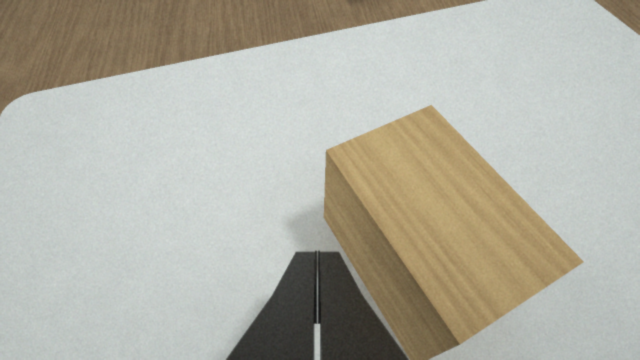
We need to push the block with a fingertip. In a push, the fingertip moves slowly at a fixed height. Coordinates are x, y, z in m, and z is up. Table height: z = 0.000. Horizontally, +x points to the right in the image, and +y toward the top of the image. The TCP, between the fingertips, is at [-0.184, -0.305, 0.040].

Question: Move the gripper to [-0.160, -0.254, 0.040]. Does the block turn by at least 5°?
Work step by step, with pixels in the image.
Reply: The push goes from [317, 268] to [378, 146].
In the image, it goes mostly up.
The center of mass is at [422, 234]. Projected to the push's height, it's at [432, 218].
The push's line passes left of the center of mass.
Pushing up, left of the center of mass, turns it clockwise.
Answer: Yes

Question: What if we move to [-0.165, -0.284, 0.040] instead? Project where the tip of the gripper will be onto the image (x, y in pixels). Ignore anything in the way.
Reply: [370, 212]

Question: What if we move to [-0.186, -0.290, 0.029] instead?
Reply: [313, 239]

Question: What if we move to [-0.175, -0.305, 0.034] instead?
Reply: [345, 275]
